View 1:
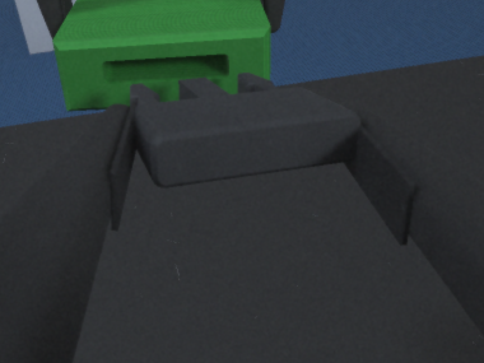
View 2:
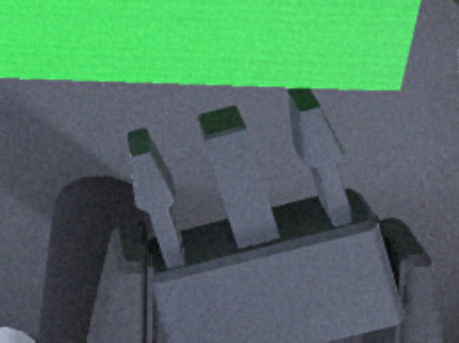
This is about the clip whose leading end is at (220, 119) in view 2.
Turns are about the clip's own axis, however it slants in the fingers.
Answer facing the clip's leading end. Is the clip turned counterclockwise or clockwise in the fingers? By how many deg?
Clockwise, 3°
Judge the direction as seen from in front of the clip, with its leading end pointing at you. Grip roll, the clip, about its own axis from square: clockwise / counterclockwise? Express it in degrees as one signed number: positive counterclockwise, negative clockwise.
-3
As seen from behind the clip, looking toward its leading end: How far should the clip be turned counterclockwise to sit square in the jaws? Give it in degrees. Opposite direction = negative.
-3
